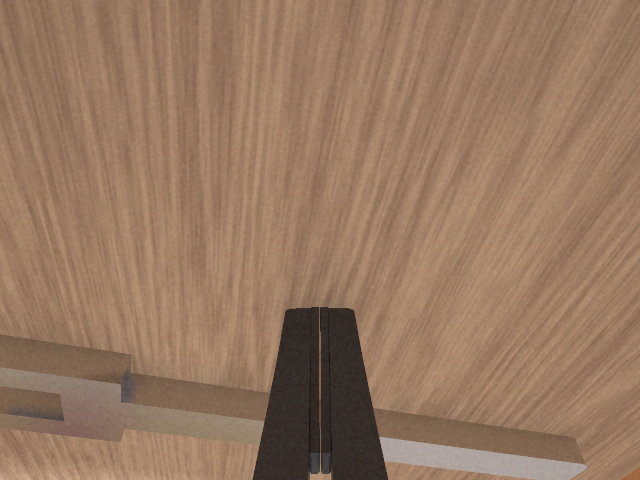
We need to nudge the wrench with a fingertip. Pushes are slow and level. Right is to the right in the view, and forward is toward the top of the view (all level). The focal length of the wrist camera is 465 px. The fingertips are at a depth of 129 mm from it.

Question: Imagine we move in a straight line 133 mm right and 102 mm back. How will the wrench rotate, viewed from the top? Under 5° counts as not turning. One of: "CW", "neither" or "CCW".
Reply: neither

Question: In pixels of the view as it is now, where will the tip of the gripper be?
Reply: (633, 470)
